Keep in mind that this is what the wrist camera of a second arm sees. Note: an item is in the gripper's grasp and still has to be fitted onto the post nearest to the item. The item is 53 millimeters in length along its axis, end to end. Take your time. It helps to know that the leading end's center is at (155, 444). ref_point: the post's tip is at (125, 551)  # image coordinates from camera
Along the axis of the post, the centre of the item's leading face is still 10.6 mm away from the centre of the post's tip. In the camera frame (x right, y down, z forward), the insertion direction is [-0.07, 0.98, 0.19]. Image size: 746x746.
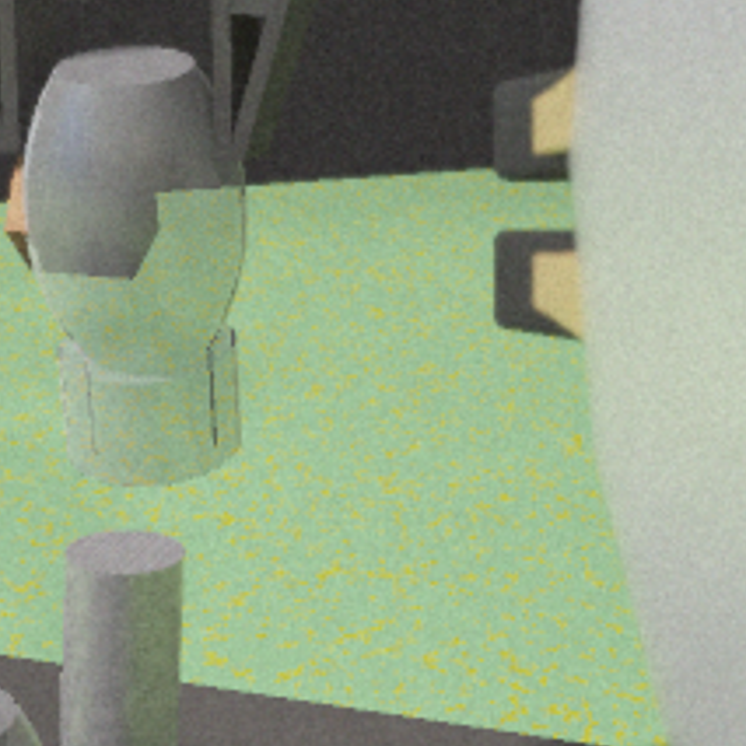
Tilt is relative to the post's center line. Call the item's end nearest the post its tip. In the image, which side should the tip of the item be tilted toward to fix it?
Left
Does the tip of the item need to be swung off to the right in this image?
No.
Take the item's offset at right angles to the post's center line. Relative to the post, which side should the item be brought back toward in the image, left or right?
Left
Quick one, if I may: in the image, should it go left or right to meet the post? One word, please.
left
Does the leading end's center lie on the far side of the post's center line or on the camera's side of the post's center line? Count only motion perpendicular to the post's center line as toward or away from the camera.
Far side
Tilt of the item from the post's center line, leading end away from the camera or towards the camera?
Away
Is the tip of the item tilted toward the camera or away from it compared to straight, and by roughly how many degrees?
Away from the camera, 10°
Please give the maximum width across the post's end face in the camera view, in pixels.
120
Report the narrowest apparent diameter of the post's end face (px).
44
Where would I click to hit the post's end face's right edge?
(184, 550)
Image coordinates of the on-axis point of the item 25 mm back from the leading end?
(142, 273)
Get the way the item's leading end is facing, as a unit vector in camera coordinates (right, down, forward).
[0.00, 0.93, 0.37]
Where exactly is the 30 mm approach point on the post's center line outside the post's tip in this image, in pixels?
(132, 325)
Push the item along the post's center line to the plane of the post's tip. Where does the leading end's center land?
(153, 519)
